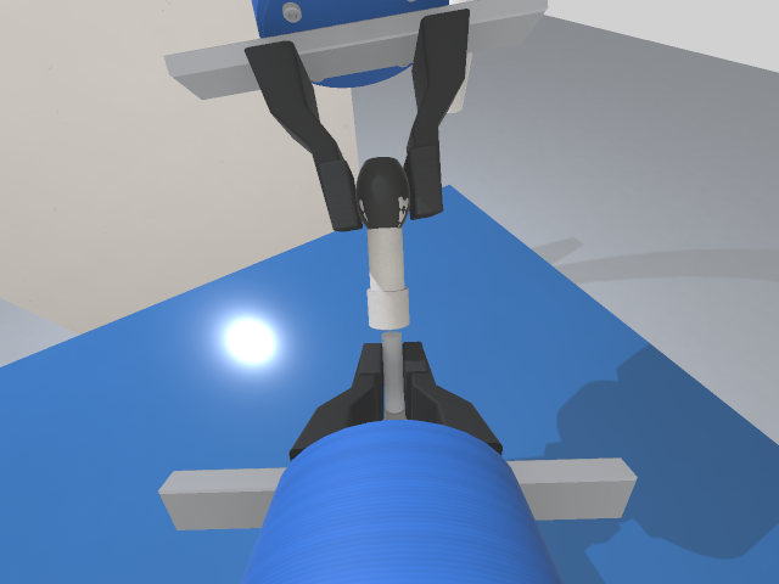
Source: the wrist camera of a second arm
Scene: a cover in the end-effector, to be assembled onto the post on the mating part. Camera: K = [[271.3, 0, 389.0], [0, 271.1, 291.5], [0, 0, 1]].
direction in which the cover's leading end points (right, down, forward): [0.05, 0.99, 0.15]
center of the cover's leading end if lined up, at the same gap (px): [390, 317]
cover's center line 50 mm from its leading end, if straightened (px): [382, 195]
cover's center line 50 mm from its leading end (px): [382, 195]
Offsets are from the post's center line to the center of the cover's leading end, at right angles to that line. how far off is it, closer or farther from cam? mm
closer, 11.8 mm
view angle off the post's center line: 72 deg
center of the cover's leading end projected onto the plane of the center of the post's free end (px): [390, 343]
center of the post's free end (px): [391, 334]
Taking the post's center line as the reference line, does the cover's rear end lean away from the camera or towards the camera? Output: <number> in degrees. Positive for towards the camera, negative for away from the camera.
0
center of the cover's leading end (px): [389, 324]
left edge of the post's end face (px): [381, 334]
